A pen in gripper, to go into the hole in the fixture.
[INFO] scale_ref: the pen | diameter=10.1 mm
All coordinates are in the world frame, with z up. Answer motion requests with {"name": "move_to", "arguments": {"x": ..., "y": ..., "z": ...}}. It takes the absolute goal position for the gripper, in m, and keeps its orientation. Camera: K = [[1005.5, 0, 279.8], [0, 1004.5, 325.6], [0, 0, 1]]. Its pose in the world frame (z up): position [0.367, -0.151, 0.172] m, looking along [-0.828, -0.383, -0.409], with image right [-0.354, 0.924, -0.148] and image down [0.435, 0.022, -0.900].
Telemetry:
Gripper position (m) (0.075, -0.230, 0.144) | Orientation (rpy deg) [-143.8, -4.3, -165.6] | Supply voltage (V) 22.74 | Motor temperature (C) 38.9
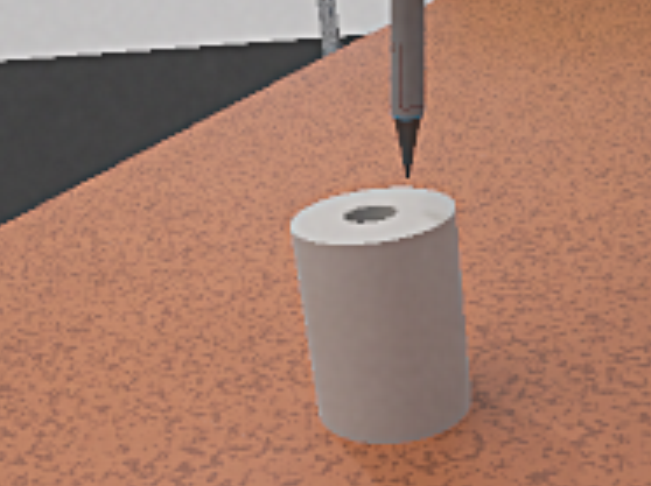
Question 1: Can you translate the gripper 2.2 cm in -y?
{"name": "move_to", "arguments": {"x": 0.075, "y": -0.252, "z": 0.144}}
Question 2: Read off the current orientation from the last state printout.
[-143.8, -4.3, -165.6]
